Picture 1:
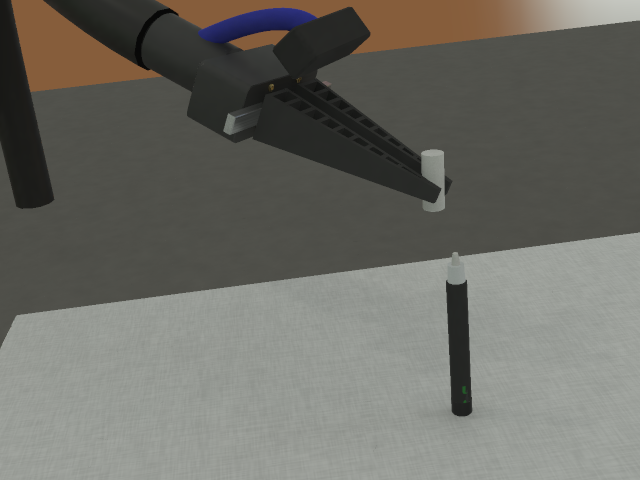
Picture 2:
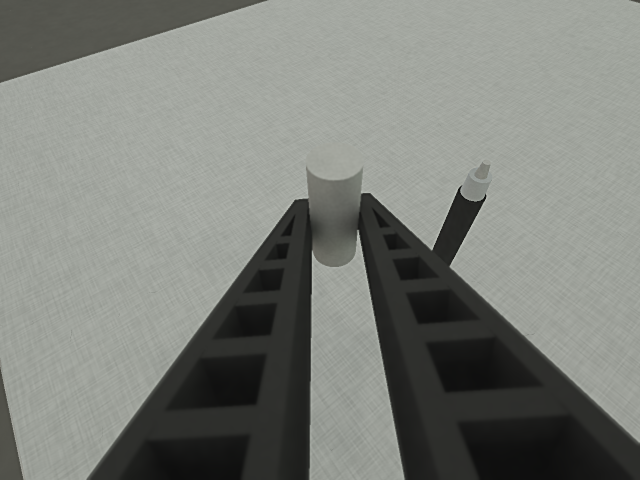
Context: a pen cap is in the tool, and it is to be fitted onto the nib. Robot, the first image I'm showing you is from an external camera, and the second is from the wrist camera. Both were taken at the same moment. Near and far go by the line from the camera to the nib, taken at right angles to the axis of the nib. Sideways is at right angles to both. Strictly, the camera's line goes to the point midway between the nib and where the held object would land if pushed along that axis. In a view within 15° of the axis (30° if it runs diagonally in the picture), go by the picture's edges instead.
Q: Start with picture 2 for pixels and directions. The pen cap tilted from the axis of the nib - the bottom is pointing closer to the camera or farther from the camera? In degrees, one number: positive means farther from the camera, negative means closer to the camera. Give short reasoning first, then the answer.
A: If it were straight, the pen cap would be seen about 35° from end-on
It's seen about 36° from end-on
Its upper end leans 36 - 35 = 1° farther from the camera, so its bottom points closer to the camera
So: -1
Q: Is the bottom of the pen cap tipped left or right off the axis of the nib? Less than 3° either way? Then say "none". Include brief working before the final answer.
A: Bottom at (334, 249)
30 mm back along its center line: (334, 178)
If it were straight, that would be at (335, 180)
The difference has a component of 2.1 px left
At about 3.95 px/mm, that's 2.1 / 3.95 = 0.5 mm
Its upper end leans asin(0.5 / 30) = 1° that way, so its bottom points right
So: none
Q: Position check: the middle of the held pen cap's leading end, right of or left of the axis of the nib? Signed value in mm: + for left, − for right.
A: 40.5
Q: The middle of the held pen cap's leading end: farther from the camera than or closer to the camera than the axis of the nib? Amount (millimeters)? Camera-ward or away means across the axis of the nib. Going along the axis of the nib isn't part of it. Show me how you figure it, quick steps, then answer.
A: Picture 2: bottom at (334, 249), nib at (486, 162)
Picture 1: bottom at (433, 208), nib at (455, 253)
Let g be the gap along the axis, d the offset away from picture 2's camera, and s the offset to the right in picture 2
s ≈ -40.5 mm
In picture 2 it looks -38.9 mm out along the axis: 0.8 g + 0.59 d + 0.1 s = -38.9
In picture 1 it looks 28.4 mm out along the axis: 0.92 g - 0.29 d - 0.28 s = 28.4
Solving: g = -0.1 mm, d = -59.0 mm
So: Closer, 59.0 mm
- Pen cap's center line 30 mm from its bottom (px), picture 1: (432, 161)
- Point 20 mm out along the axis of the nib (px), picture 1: (453, 218)
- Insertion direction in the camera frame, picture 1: [0.10, 0.92, 0.37]
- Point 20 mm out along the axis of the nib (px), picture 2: (509, 116)
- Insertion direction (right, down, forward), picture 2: [0.02, 0.59, 0.81]
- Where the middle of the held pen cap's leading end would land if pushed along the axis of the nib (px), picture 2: (334, 250)
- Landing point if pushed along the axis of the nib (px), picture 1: (433, 208)
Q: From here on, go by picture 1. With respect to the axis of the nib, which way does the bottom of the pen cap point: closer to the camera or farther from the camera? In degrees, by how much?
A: 0°
